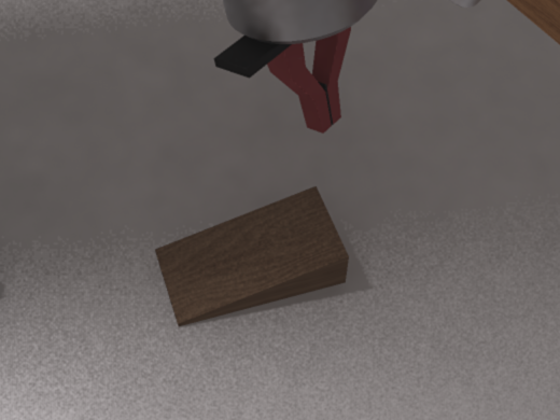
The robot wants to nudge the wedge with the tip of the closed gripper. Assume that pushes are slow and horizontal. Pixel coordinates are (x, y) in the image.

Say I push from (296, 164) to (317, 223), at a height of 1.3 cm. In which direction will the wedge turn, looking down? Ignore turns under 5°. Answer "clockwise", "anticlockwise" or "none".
clockwise
